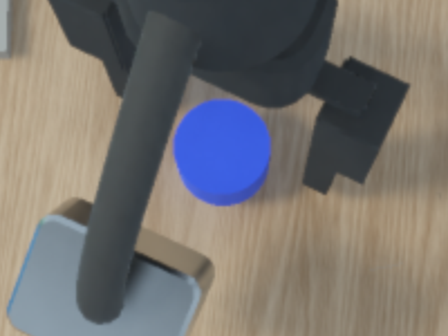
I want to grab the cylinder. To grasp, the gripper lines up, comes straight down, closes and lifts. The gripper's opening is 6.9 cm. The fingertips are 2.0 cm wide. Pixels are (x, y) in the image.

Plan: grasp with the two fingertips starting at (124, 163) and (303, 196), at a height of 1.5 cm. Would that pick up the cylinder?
Yes.
